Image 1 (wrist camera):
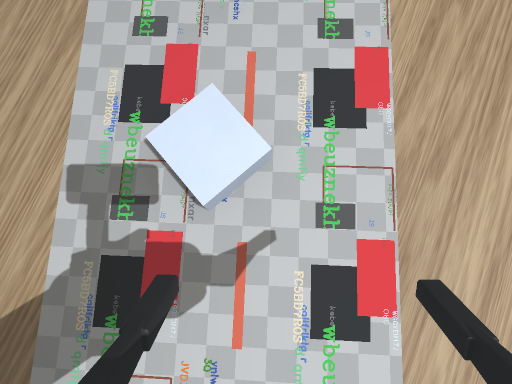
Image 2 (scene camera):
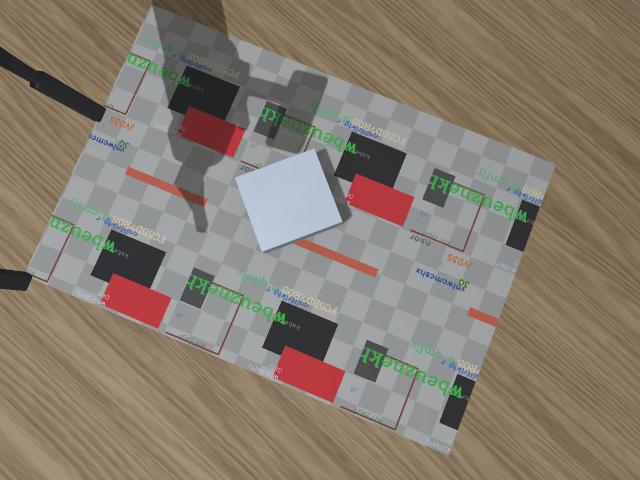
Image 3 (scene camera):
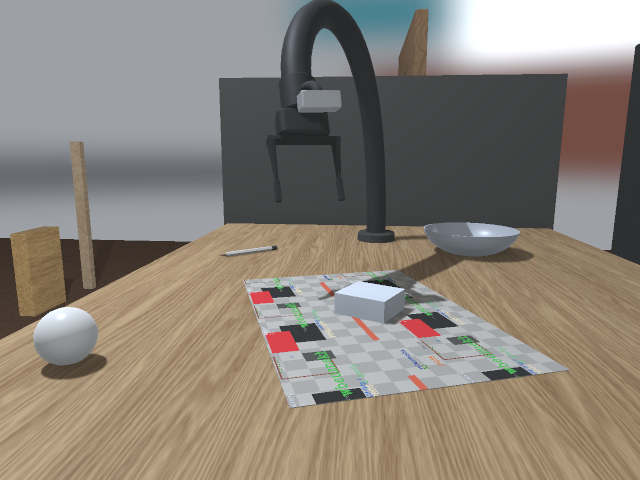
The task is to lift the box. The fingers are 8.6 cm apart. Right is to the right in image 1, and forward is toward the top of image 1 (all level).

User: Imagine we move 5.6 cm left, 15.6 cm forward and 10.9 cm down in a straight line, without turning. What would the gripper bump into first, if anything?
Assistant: Nothing
